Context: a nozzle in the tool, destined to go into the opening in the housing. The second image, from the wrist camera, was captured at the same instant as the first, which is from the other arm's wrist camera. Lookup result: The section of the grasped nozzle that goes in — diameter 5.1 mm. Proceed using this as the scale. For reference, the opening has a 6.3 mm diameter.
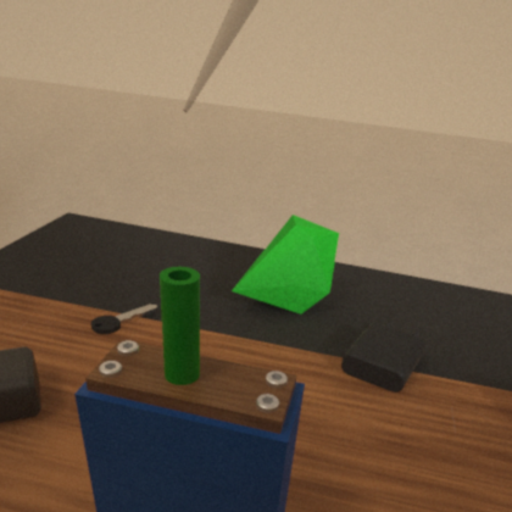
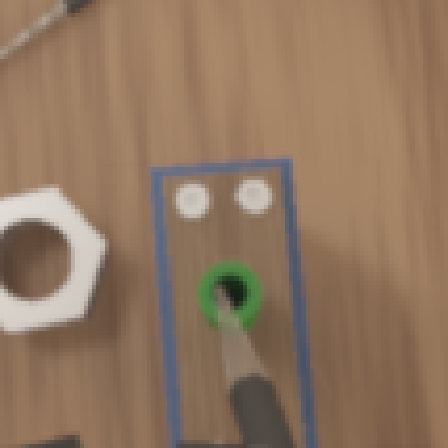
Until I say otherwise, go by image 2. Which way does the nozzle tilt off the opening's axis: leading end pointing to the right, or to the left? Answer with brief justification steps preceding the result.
Leading end at (217, 289)
30 mm back along its center line: (250, 390)
If it were straight, that would be at (213, 267)
The difference has a component of 37.8 px to the right
At about 8.44 px/mm, that's 37.8 / 8.44 = 4.5 mm
Its tail end leans asin(4.5 / 30) = 9° that way, so its leading end points to the left
Final answer: Left
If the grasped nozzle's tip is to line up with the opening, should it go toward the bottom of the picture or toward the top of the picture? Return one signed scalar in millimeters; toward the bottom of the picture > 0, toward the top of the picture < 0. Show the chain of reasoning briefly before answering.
Leading end at (217, 289), opening at (229, 292)
Gap along the axis ≈ 40.9 mm
Pushed straight in, it lands at (221, 310)
Its miss has a component of 17.3 px toward the bottom of the picture
Scale that way ≈ 5.91 px/mm
Offset = 17.3 / 5.91 = 2.9 mm
Final answer: -2.9
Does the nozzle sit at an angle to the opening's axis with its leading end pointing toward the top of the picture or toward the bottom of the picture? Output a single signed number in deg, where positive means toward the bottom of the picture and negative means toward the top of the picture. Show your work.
Leading end at (217, 289)
30 mm back along its center line: (250, 390)
If it were straight, that would be at (213, 267)
The difference has a component of 120.9 px toward the bottom of the picture
At about 8.36 px/mm, that's 120.9 / 8.36 = 14.5 mm
Its tail end leans asin(14.5 / 30) = 29° that way, so its leading end points toward the top of the picture
Final answer: -29
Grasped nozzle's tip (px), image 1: (185, 111)
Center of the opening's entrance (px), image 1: (179, 275)
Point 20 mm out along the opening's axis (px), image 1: (178, 201)
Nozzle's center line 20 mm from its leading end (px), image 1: (234, 20)
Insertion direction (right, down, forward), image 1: [-0.07, 0.81, 0.58]
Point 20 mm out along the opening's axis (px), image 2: (228, 282)
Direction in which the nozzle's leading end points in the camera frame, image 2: [-0.16, -0.23, 0.96]
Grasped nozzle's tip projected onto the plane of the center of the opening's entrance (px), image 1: (187, 279)
